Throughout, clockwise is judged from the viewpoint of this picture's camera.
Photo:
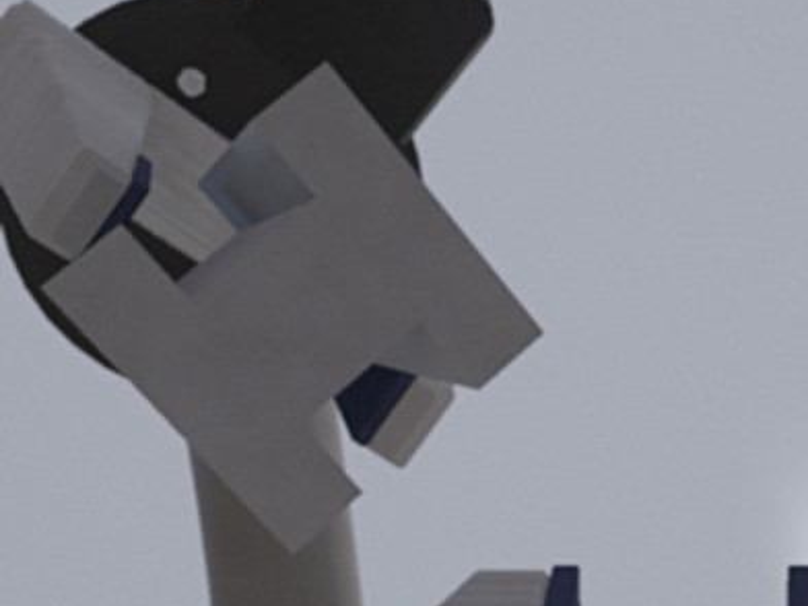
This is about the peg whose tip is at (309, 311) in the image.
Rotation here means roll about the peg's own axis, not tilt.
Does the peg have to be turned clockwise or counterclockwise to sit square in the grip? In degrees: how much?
16° counterclockwise

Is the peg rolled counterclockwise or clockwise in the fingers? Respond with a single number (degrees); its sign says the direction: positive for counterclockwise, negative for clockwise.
-16
